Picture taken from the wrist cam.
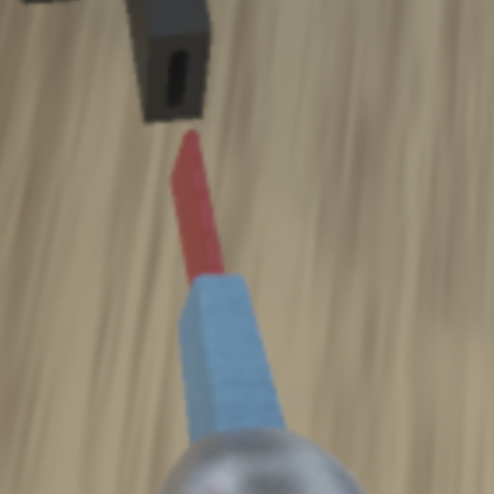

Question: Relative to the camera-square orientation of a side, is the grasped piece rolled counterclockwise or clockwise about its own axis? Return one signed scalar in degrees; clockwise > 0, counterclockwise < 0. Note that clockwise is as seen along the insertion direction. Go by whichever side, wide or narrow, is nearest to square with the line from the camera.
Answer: 19
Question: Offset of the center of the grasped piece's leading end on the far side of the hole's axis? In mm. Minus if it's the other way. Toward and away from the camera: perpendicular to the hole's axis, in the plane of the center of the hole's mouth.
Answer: 2.0
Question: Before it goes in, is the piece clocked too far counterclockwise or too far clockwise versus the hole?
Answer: clockwise
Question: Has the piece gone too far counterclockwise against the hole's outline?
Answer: No
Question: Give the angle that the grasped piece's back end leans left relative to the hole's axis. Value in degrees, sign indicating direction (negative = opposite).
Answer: -1
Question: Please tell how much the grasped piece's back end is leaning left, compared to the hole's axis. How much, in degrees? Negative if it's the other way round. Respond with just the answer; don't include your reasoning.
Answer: -1
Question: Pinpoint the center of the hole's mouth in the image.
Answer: (176, 79)
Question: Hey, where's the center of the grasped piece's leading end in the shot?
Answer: (183, 155)
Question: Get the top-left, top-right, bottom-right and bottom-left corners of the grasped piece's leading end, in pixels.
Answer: (184, 129), (199, 128), (183, 181), (168, 182)
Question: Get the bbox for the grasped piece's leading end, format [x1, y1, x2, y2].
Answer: [168, 128, 199, 182]
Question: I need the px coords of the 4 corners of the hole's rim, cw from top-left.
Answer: (170, 51), (189, 49), (183, 106), (165, 108)
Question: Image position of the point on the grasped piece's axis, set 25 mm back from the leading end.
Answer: (243, 482)
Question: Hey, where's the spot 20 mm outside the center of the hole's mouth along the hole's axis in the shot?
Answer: (216, 328)
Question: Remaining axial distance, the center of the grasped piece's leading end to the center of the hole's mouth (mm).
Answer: 4.8 mm
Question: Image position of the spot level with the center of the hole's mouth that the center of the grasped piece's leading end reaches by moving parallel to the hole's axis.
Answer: (175, 100)
